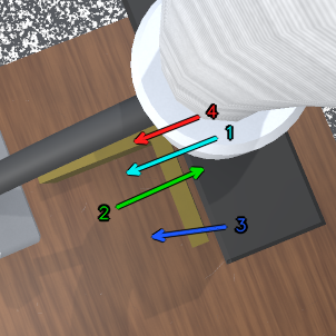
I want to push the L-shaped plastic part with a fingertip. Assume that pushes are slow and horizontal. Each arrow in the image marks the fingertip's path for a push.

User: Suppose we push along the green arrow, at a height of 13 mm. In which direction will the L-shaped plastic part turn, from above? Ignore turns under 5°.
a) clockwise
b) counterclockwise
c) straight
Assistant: b
